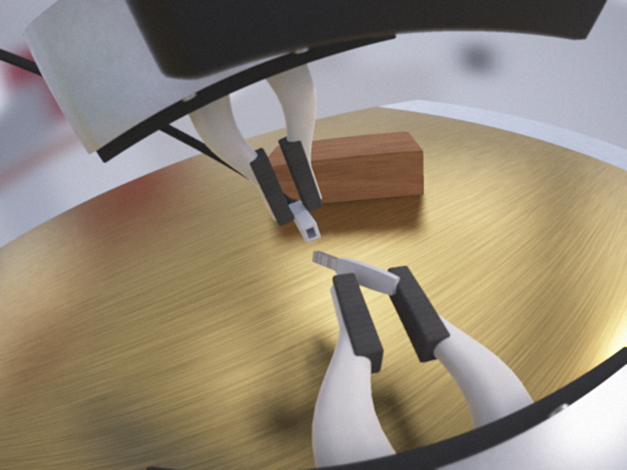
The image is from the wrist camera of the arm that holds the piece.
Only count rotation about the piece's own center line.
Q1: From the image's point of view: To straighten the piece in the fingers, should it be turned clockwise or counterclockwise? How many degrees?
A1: 18° counterclockwise
